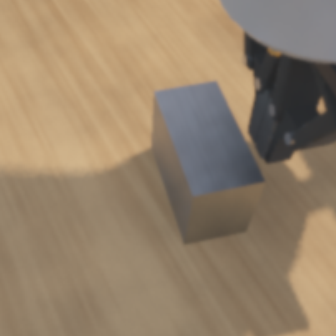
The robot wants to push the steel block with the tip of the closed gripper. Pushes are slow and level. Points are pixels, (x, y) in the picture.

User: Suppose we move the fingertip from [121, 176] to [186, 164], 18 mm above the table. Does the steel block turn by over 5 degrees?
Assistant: No.
